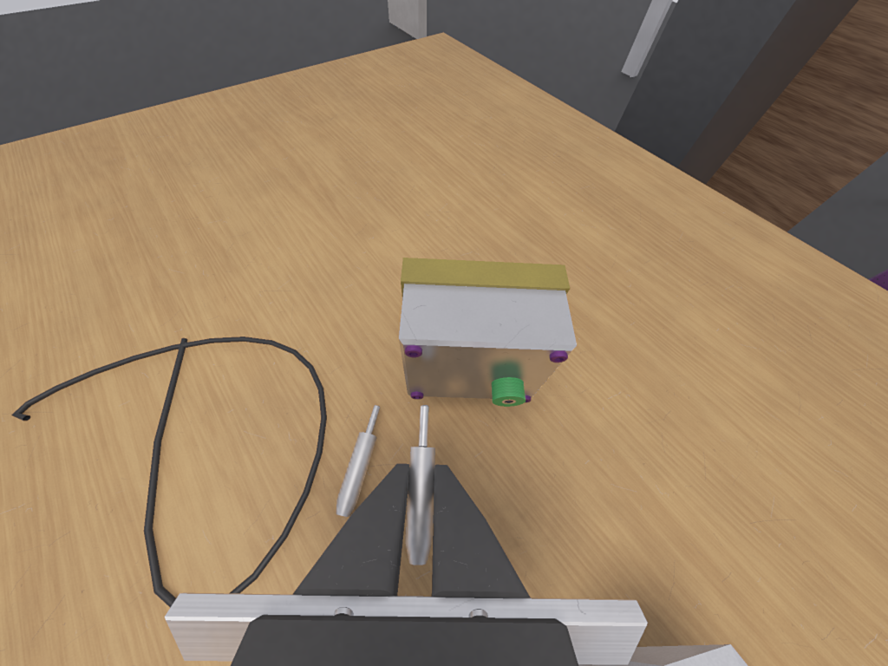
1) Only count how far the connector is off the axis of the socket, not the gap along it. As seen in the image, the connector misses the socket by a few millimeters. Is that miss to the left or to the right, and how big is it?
To the left, 38.5 mm
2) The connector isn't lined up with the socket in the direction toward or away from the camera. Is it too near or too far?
Too near
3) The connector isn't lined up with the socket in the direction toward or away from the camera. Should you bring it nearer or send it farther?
Farther
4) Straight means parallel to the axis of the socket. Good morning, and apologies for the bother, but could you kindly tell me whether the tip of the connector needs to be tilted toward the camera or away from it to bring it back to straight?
Away
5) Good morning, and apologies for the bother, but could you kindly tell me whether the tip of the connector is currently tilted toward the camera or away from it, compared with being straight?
Toward
